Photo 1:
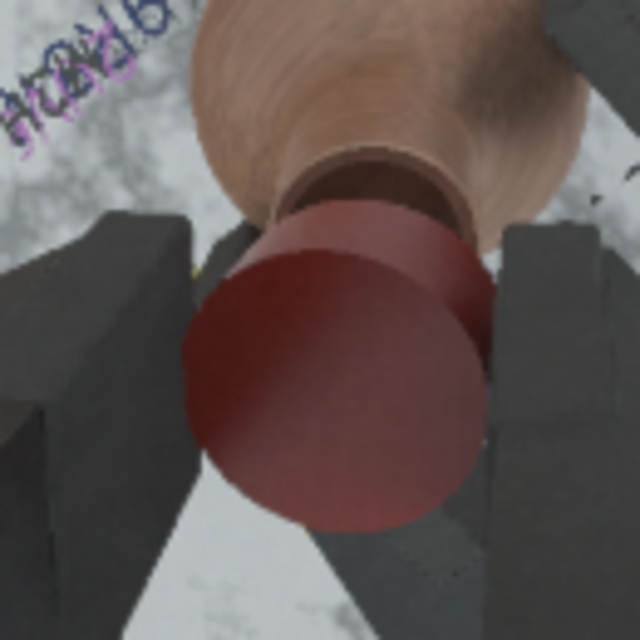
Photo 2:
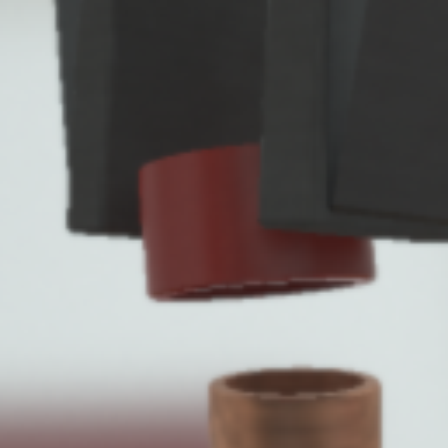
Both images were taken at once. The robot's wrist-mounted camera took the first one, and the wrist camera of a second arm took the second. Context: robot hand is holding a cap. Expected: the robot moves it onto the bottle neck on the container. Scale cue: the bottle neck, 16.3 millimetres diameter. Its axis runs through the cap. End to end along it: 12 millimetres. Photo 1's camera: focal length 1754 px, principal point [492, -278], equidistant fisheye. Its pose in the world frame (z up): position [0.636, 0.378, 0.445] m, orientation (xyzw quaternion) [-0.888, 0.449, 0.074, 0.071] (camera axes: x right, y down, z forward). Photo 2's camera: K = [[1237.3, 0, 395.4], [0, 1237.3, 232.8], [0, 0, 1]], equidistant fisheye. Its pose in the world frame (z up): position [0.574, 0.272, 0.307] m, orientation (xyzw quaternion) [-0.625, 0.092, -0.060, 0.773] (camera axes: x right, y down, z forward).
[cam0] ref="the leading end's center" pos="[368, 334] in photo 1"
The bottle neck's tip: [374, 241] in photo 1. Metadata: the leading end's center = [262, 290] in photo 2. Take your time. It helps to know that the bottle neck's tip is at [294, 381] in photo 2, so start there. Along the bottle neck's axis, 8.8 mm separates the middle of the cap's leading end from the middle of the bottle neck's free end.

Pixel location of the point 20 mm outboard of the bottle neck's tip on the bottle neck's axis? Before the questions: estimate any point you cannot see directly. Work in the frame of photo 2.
[291, 167]
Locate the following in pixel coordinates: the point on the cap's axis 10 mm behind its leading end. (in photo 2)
[253, 182]
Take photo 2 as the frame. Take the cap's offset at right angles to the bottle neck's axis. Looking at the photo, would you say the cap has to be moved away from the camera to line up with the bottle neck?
Yes
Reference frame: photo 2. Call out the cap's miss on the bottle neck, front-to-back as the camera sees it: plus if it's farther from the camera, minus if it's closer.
-2 mm
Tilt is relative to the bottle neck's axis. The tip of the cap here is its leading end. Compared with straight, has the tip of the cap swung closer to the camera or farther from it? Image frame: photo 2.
closer
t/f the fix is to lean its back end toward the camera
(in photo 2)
true
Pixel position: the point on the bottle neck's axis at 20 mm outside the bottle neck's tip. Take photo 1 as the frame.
[362, 357]
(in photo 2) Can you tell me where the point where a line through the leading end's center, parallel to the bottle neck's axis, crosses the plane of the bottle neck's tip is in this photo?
[264, 386]
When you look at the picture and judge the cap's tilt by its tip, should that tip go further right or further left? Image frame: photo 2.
The tip should go further left.
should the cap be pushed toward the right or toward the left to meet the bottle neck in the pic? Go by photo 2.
toward the right
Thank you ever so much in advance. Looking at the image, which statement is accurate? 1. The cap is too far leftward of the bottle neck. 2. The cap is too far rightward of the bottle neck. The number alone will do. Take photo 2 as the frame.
1
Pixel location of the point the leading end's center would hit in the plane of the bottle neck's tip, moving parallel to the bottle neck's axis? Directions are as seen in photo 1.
[373, 285]
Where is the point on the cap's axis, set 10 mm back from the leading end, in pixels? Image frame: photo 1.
[336, 387]
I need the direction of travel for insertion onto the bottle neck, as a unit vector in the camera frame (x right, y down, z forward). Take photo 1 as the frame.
[-0.03, -0.10, 0.99]
